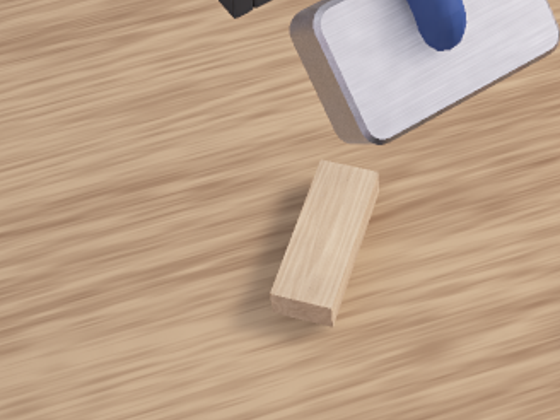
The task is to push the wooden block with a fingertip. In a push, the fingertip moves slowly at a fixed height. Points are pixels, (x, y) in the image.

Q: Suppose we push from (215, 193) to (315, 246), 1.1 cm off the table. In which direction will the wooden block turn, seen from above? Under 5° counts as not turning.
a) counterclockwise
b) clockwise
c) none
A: a
